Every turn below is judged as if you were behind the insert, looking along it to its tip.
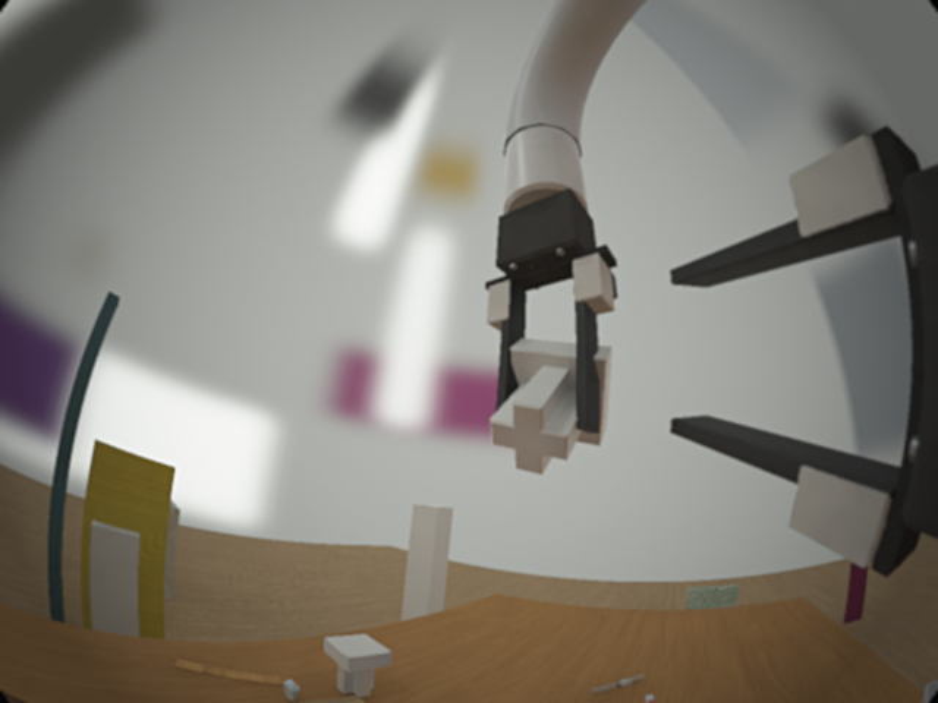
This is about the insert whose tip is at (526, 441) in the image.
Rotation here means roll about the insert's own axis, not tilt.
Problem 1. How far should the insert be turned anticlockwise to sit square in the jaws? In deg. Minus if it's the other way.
-17
